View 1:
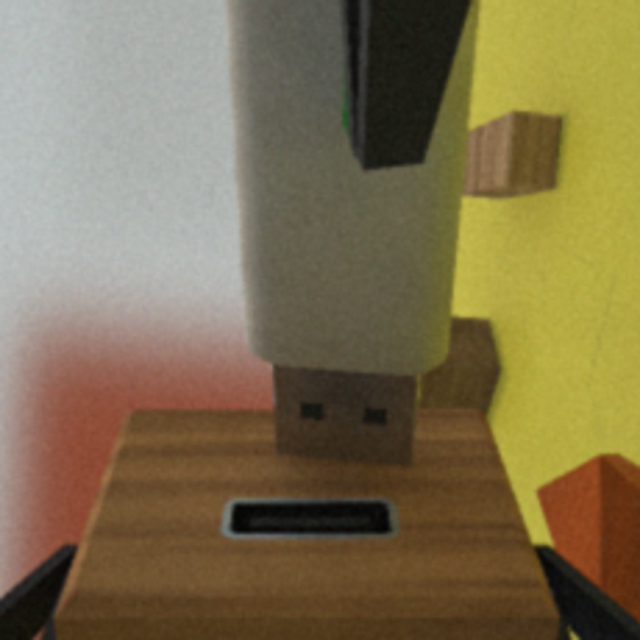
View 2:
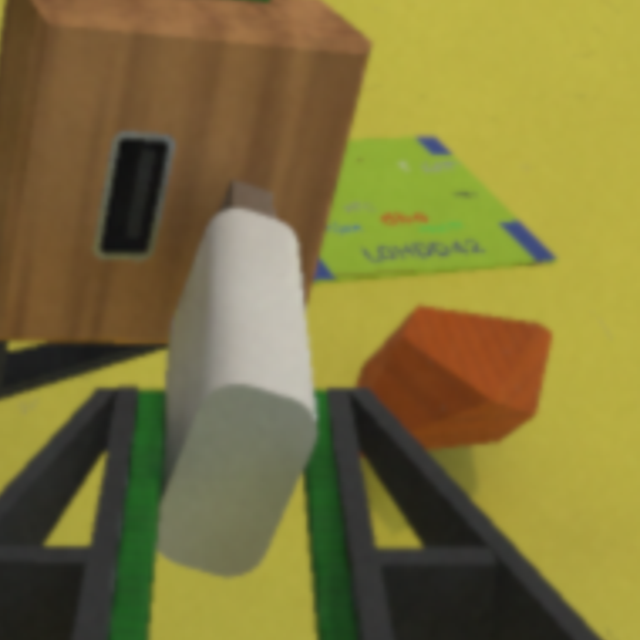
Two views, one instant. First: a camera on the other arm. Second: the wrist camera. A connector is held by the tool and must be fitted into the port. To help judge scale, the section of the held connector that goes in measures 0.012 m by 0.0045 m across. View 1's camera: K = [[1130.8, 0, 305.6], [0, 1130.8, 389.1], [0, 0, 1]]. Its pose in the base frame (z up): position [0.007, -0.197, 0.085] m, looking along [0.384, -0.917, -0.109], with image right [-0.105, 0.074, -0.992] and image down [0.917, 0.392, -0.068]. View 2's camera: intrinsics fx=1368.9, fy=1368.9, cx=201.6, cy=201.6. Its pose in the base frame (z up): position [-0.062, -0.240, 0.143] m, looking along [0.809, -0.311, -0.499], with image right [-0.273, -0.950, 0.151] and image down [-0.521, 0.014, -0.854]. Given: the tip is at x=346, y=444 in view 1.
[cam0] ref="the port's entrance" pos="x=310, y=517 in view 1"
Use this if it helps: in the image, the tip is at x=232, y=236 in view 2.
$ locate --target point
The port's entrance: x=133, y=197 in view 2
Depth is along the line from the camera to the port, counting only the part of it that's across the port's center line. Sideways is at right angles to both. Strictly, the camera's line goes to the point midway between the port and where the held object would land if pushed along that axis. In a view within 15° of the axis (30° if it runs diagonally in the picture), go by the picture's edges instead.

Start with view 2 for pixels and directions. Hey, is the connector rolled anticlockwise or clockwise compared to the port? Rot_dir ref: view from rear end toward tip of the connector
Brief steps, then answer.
Across its tip, its midline runs from x=212, y=229 to x=253, y=243
Matched to the port, that would run from x=211, y=232 to x=254, y=240
So it's rolled about 8° clockwise
=> Clockwise

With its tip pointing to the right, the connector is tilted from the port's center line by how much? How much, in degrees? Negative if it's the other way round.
+14

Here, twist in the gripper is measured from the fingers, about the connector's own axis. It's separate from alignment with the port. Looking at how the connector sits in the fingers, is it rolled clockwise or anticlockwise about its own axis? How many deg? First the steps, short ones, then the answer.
Across its tip, its midline runs from x=212, y=229 to x=253, y=243
Square in the fingers, that would run from x=210, y=236 to x=254, y=236
So it's rolled about 20° clockwise
=> 20 degrees clockwise

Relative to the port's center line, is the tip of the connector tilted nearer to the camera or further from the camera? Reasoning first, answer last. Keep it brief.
Tip at x=232, y=236
30 mm back along its center line: x=232, y=383
If it were straight, that would be at x=342, y=397
The difference has a component of 58.8 px nearer to the camera
At about 9.39 px/mm, that's 58.8 / 9.39 = 6.3 mm
Its rear end leans asin(6.3 / 30) = 12° that way, so its tip points further from the camera
=> Further

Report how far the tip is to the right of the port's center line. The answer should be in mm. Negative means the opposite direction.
+6.4

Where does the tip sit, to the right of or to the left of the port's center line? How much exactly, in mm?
6.4 mm right

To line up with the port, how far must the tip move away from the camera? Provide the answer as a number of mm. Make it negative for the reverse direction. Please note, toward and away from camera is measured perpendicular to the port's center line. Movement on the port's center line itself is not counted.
-9.4

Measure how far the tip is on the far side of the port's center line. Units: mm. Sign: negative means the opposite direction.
+9.4
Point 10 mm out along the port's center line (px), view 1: x=310, y=403
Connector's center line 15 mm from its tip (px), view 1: x=348, y=308
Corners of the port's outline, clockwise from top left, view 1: x=232, y=502, x=387, y=502, x=392, y=534, x=228, y=534
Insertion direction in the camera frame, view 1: [0.00, 0.92, 0.39]
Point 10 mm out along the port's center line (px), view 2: x=159, y=242
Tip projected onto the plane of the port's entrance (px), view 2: x=229, y=230
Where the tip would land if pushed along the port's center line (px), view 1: x=345, y=456

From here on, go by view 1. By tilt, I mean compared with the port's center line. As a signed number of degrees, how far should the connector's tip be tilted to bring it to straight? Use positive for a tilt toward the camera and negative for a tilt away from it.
+18°

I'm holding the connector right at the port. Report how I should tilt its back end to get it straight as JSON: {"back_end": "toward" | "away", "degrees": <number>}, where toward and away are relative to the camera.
{"back_end": "away", "degrees": 18}

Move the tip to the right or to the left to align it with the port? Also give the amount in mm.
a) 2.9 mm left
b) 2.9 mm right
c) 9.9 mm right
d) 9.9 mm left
a

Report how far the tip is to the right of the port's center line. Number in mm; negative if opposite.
+2.9

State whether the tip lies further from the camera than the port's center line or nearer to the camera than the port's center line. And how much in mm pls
11.0 mm further

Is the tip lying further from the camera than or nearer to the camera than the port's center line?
Further
